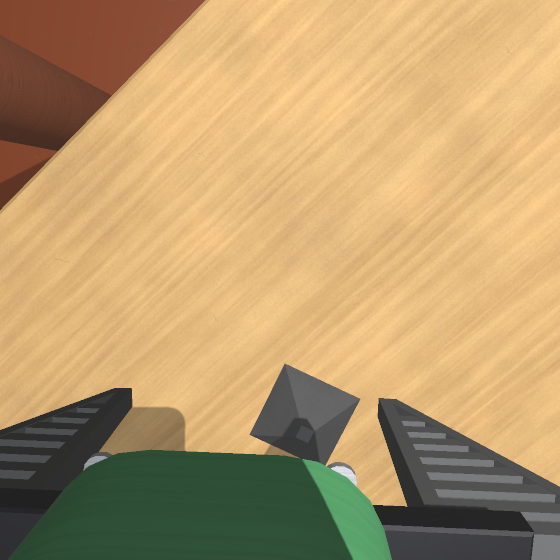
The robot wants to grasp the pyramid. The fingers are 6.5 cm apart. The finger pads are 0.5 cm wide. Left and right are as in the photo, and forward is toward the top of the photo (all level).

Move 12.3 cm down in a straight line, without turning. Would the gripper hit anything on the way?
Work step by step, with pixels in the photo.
Path of the gripper's tip: (254, 402) to (274, 307)
Height above the table: 9.4 cm to -2.9 cm
After 9.4 cm, a finger hits the table at (198, 312).
Answer: Yes
